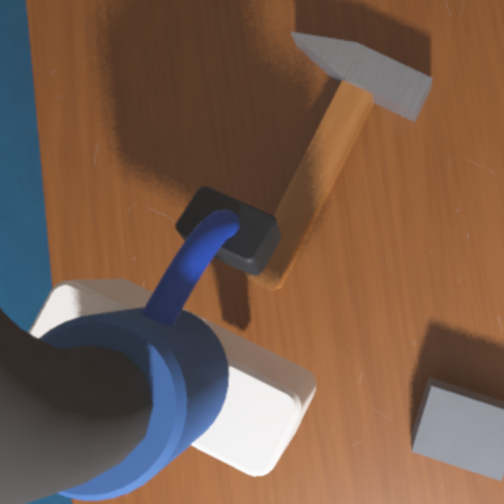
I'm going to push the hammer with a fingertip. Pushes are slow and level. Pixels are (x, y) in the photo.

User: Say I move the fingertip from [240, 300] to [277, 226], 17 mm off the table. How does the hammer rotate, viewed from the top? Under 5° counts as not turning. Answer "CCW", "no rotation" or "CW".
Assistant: no rotation
